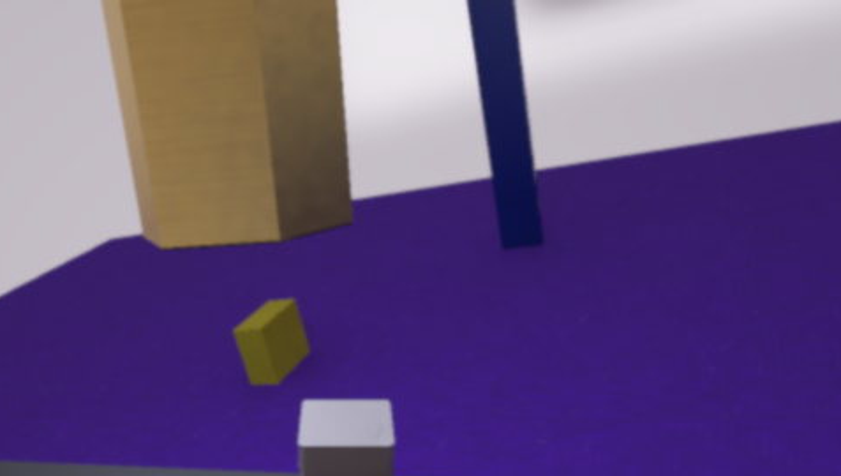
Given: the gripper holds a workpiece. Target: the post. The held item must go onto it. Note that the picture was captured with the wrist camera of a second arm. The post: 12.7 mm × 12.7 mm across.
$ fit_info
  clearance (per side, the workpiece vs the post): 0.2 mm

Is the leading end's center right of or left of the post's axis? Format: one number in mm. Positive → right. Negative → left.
-12.0
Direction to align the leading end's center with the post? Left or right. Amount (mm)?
Right, 12.0 mm
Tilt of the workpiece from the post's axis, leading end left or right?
Right
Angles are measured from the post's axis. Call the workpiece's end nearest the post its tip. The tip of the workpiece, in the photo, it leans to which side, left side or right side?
right
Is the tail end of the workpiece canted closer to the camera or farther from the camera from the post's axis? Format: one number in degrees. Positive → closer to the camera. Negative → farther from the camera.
-8
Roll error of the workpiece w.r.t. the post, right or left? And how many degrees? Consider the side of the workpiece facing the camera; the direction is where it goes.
Left, 6 degrees
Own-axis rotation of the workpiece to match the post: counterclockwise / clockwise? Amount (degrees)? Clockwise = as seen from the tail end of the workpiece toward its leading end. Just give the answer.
Counterclockwise, 6 degrees
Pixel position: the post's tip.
[346, 421]
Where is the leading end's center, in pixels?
[246, 231]
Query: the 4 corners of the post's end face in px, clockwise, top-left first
[302, 399], [389, 399], [394, 445], [297, 445]
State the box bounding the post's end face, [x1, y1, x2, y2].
[297, 399, 394, 445]
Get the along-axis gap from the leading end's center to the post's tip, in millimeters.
26.7 mm
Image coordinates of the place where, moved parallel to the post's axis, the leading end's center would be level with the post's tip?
[259, 423]
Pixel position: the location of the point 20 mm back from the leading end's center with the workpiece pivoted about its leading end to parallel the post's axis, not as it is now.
[232, 43]
